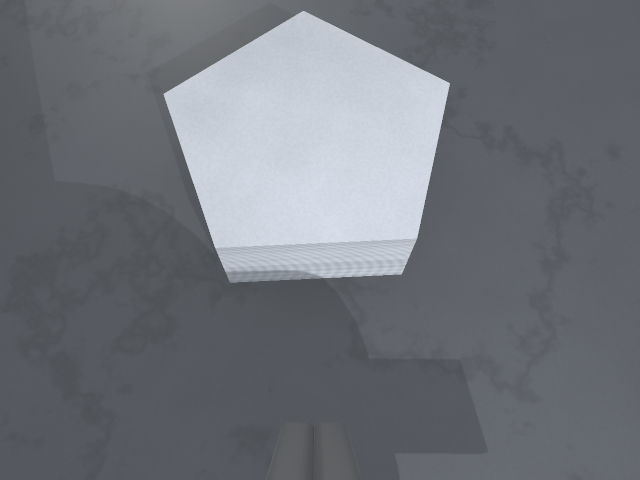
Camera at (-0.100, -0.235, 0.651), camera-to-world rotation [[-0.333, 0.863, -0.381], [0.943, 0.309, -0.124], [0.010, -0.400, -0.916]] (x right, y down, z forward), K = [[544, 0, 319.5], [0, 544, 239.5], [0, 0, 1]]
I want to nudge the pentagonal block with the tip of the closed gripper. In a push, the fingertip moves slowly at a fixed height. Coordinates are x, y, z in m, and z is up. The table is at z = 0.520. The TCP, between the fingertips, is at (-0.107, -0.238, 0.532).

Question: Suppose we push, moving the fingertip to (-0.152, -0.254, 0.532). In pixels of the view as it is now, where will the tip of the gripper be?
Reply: (314, 224)

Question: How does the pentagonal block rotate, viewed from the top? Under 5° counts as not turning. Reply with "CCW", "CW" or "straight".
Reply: straight

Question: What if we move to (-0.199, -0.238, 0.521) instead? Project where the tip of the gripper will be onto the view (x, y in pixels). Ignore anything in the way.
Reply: (421, 120)

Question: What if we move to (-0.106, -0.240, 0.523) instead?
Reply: (301, 440)
